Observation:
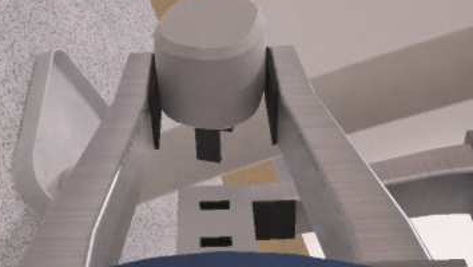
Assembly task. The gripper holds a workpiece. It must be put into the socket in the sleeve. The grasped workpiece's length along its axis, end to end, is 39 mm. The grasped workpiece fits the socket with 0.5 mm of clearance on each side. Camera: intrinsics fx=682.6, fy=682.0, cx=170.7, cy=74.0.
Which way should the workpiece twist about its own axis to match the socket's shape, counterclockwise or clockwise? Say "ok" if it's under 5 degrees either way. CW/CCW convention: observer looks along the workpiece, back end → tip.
counterclockwise
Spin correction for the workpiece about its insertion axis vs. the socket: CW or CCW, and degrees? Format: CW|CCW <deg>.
CCW 17
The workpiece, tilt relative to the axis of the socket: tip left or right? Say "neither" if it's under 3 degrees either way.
neither
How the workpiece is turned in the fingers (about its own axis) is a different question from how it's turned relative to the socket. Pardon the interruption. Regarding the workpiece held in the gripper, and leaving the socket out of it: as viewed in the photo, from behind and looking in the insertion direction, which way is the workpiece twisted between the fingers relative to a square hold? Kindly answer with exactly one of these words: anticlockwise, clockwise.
clockwise
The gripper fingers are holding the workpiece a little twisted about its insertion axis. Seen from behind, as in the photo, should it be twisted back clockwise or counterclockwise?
Counterclockwise
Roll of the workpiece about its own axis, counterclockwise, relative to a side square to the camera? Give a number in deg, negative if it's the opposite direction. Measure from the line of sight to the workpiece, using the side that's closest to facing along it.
-17
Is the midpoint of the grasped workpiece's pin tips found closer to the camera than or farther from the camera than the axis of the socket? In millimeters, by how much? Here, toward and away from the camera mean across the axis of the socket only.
15 mm farther
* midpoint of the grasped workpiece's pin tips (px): [215, 144]
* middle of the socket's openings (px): [215, 223]
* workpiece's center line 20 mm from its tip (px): [212, 84]
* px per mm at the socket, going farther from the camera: 2.9
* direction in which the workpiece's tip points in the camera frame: [0.08, 0.81, 0.58]
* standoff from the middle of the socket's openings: 13 mm
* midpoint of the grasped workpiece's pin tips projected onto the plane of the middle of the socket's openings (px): [217, 181]
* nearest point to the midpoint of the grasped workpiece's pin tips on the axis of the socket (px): [213, 185]
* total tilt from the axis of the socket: 0 degrees
